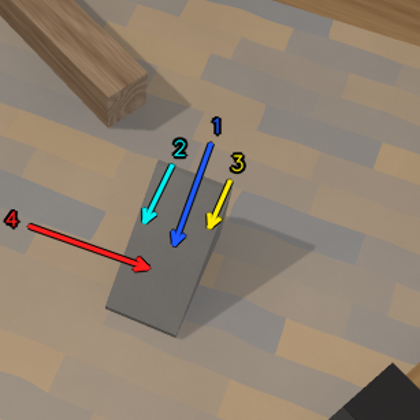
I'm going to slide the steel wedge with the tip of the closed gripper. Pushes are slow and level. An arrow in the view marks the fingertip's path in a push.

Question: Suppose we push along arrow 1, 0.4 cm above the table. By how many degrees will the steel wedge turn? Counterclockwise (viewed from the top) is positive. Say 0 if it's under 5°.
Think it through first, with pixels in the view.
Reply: The push goes from (210, 144) to (174, 243).
In the view, it goes mostly down.
The center of mass is at (173, 241). Projected to the push's height, it's at (171, 251).
The push's line passes through the center of mass.
Pushing down, through the center of mass, slides it with almost no turn.
Answer: 0
